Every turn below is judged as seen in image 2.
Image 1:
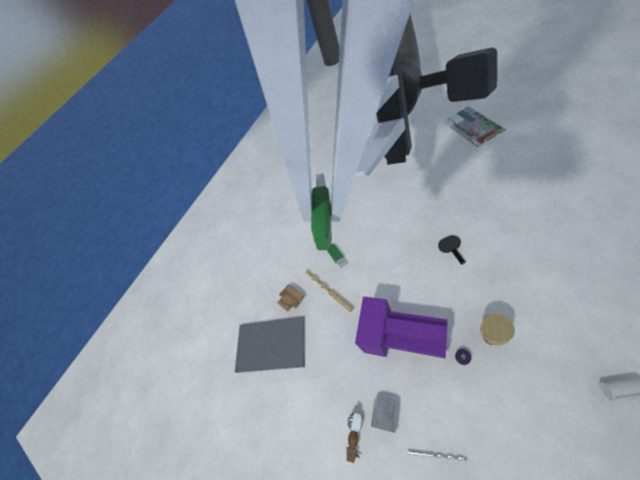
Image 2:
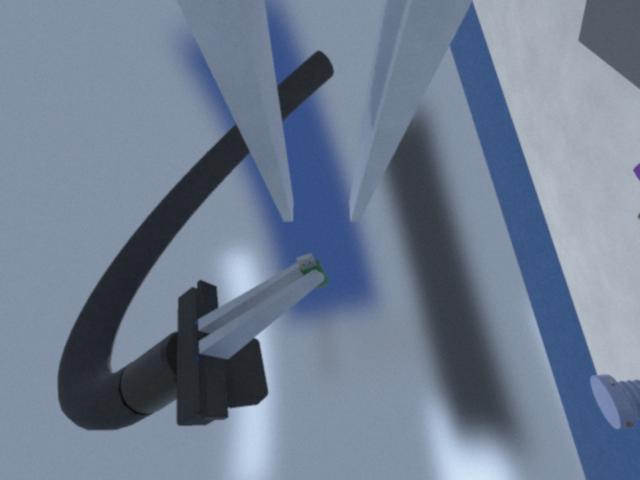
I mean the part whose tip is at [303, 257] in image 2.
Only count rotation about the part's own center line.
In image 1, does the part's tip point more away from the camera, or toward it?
away
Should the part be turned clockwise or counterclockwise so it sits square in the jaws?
counterclockwise
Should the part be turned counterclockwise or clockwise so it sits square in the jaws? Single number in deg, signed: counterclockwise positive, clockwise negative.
+7
